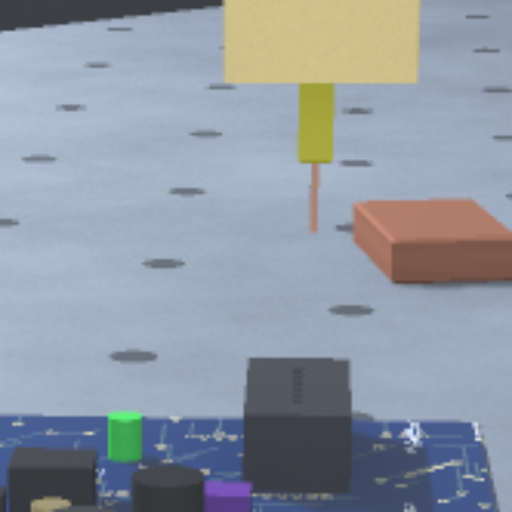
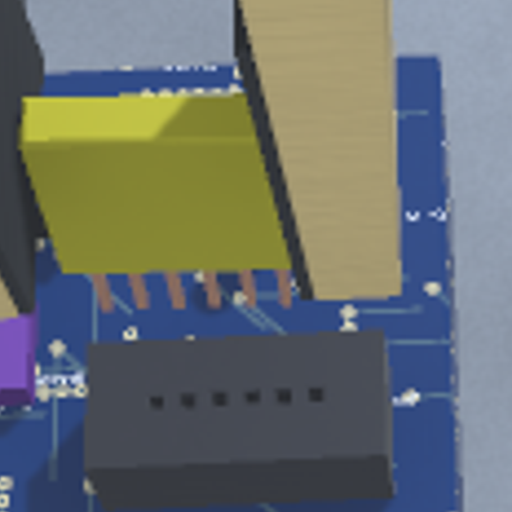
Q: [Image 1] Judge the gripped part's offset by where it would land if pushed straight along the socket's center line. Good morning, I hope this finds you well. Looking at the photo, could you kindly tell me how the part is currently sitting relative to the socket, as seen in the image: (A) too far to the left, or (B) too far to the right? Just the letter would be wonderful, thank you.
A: B
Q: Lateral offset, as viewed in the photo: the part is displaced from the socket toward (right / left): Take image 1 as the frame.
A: Right
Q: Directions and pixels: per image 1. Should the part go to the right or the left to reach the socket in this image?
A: The left
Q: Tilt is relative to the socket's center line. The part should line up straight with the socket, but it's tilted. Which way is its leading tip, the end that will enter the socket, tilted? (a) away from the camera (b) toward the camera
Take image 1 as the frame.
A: b
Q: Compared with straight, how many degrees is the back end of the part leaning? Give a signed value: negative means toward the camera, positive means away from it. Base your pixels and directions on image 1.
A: +3°
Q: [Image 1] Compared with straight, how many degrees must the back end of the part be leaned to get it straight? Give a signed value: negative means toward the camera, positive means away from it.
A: -3°
